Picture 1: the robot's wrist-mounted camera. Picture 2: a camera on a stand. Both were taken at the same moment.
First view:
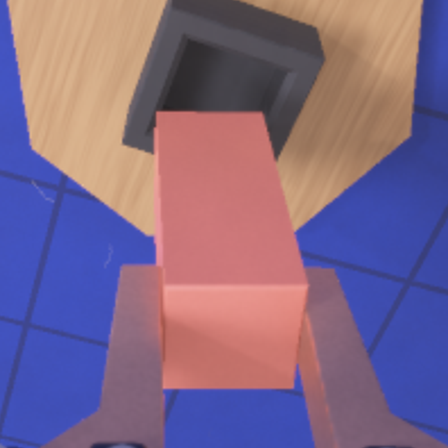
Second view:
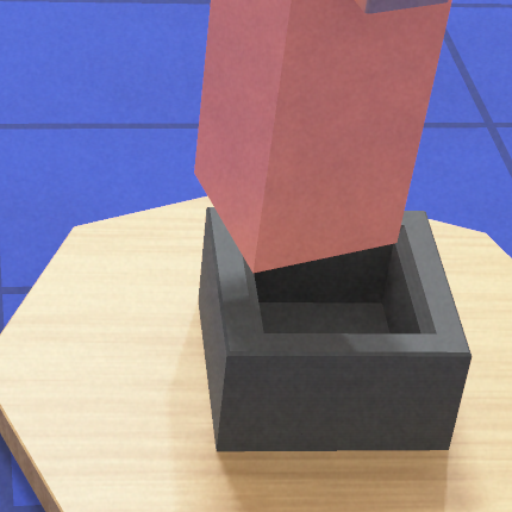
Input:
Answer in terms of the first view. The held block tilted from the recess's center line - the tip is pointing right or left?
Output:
Left
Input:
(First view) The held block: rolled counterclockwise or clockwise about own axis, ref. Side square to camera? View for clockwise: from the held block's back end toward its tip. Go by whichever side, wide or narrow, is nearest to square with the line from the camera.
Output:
Clockwise
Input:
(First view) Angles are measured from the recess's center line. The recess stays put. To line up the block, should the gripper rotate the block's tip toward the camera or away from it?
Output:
Rotate the tip 2° away from the camera.
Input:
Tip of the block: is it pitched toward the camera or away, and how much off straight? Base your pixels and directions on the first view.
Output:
Toward, 2°
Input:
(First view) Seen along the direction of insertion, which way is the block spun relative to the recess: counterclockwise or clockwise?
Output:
It's spun counterclockwise.
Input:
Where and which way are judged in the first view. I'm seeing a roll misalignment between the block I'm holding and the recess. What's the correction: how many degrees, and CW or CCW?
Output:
17° CW
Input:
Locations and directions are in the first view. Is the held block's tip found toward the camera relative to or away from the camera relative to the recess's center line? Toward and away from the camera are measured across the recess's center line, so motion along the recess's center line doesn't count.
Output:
Away
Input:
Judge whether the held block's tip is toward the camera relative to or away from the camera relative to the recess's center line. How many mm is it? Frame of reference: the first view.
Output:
Away, 6 mm
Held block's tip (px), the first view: x=206, y=156
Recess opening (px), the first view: x=219, y=104
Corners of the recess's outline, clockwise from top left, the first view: x=188, y=41, x=288, y=75, x=248, y=162, x=154, y=131
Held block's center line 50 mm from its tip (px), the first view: x=230, y=330
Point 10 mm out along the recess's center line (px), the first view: x=219, y=127
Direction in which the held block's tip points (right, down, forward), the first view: [-0.01, -0.54, 0.84]
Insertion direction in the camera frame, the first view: [0.07, -0.51, 0.86]
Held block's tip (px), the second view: x=293, y=209
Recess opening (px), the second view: x=333, y=276
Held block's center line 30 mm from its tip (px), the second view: x=324, y=17
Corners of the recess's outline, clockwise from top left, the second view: x=248, y=228, x=395, y=231, x=423, y=326, x=265, y=325
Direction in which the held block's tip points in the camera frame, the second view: [-0.11, 0.69, 0.71]
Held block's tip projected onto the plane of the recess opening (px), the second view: x=285, y=274
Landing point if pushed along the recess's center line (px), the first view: x=206, y=131
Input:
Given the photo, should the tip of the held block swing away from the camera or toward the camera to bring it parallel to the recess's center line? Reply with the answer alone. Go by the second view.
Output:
Toward
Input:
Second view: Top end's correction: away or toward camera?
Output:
away
